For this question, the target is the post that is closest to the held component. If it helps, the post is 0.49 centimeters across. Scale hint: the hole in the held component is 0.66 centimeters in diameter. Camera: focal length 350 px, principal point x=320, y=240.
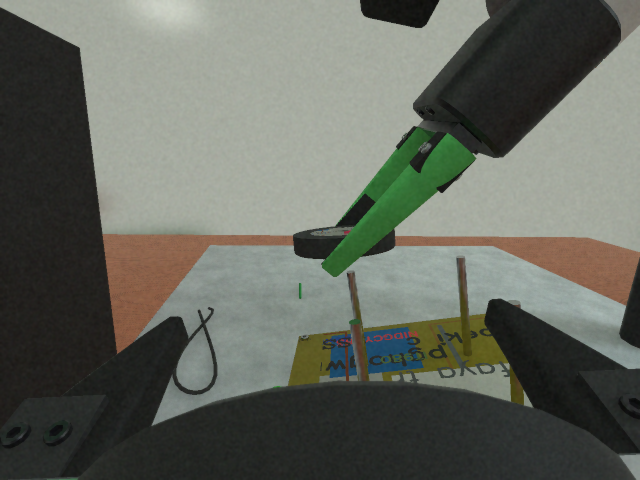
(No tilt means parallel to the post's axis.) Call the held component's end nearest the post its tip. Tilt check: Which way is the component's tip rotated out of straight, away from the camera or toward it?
The tip is rotated 5° toward the camera.
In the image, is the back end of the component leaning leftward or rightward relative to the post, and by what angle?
Rightward, 4°
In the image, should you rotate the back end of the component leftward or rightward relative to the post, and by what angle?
Leftward, 4°
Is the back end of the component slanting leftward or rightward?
It slants rightward.
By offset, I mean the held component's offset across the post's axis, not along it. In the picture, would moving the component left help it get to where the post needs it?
No
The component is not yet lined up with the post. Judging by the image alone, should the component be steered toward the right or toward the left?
Toward the right
